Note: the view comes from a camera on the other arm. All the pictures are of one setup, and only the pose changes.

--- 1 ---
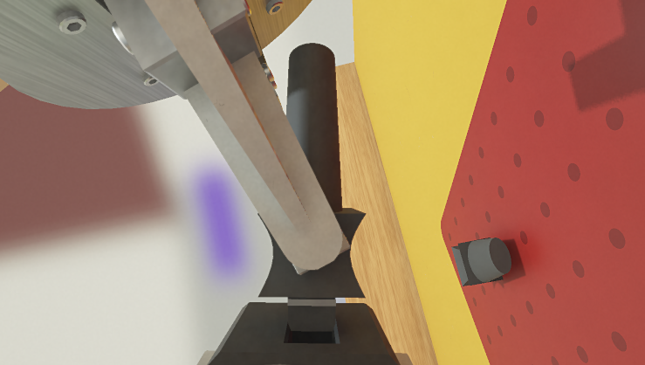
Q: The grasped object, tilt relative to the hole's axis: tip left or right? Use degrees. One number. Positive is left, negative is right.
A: 0

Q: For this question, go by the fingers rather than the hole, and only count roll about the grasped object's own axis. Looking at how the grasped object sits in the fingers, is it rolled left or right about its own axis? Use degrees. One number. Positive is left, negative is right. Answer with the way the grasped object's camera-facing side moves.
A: 0

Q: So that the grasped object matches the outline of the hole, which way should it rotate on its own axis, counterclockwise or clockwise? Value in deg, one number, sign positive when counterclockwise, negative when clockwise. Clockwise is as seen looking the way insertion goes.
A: 0

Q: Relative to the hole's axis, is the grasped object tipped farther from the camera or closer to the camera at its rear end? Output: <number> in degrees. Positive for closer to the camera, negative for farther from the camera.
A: 0

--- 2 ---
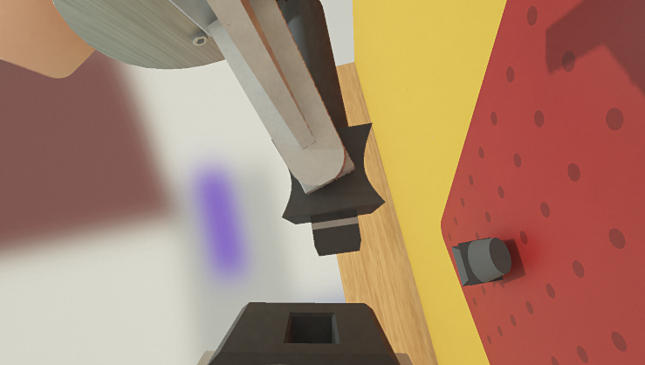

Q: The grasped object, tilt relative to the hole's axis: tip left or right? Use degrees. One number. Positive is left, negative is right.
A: -8

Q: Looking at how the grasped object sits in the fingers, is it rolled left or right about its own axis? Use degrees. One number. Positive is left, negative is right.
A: -10

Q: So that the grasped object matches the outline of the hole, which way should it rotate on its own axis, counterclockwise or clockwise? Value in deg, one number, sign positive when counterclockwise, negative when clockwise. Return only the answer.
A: 2

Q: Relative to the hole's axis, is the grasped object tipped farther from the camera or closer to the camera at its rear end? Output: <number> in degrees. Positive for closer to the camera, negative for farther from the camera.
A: -8

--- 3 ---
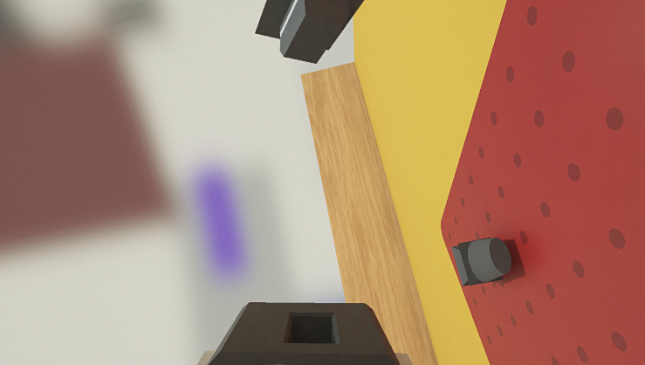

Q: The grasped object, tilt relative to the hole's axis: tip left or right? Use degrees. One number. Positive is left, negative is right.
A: 0

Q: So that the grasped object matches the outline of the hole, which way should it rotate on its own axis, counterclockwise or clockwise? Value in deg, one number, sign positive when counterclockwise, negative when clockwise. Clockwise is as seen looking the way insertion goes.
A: -22

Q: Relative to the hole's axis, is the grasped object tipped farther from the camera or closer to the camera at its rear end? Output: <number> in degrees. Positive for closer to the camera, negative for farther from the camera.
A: -13

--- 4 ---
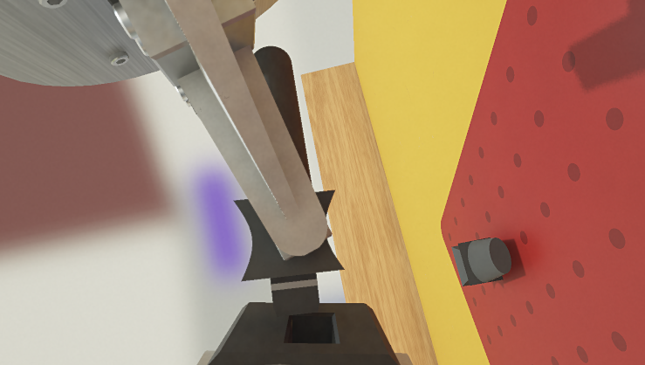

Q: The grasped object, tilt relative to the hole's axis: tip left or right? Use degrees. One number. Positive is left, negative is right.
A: -6

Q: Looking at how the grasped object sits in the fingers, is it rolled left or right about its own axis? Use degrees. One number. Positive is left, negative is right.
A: 5

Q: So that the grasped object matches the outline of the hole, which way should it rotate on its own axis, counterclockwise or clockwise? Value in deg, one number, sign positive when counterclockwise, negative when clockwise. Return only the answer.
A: -4

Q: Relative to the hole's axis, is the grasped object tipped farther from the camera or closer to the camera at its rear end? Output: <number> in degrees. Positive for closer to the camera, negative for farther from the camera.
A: -7

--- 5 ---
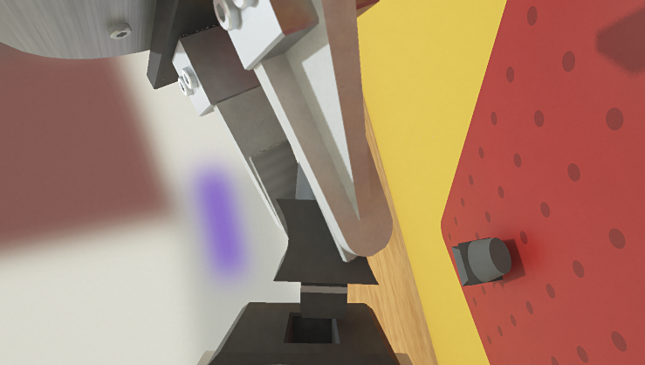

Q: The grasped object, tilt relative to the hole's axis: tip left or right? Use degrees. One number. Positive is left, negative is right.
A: 2

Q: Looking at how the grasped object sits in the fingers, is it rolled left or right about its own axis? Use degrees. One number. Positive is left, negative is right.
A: 25

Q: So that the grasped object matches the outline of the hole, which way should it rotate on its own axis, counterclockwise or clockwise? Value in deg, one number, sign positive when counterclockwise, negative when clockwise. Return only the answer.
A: -2

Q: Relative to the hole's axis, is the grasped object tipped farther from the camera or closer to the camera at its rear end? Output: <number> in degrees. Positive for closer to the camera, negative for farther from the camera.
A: -1

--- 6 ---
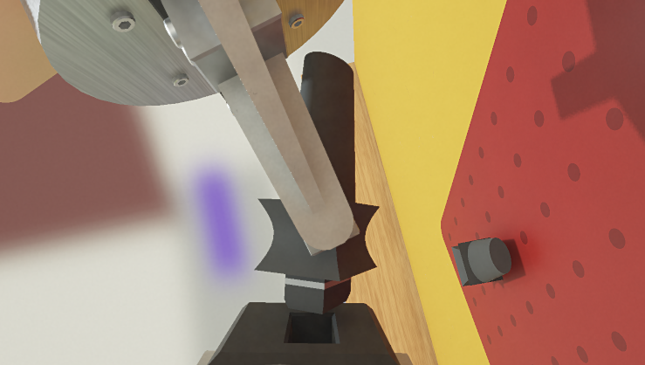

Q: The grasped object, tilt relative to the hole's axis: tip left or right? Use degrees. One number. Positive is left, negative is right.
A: 3

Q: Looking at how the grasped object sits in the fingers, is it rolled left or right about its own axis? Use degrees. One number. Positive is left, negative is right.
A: 25

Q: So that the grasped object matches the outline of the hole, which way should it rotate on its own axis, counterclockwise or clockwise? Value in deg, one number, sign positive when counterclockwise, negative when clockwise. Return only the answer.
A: 25

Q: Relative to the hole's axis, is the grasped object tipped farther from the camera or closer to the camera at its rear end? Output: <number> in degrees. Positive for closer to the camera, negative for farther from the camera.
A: -3

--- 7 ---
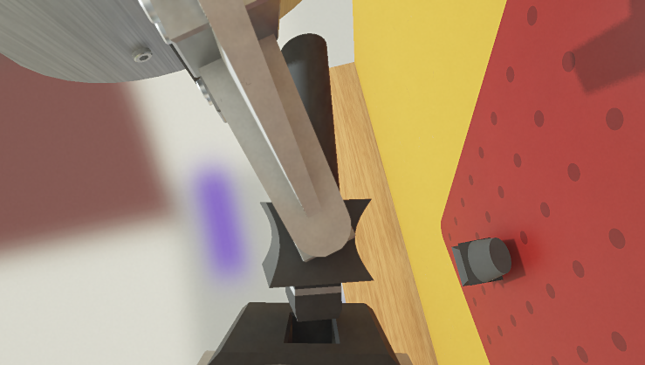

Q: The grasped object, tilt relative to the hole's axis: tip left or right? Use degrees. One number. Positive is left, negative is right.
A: -2

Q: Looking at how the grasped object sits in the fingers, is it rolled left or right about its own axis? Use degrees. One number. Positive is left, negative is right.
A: -4

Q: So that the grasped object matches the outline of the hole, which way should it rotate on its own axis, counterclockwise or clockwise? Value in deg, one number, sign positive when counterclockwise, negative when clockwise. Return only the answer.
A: -11

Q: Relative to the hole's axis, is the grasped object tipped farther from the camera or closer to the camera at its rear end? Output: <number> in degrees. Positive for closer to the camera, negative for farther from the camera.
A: -1

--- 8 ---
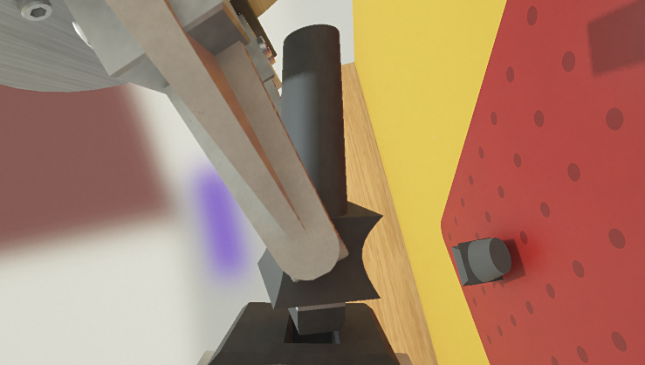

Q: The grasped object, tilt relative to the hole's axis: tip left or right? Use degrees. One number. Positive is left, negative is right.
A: 0

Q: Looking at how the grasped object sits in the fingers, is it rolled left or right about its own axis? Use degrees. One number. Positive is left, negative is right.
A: -17

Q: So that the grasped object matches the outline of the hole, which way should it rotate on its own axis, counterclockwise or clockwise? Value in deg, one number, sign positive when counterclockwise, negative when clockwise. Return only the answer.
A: -15

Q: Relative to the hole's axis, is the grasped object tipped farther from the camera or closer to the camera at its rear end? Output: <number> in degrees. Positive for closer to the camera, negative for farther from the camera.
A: 7
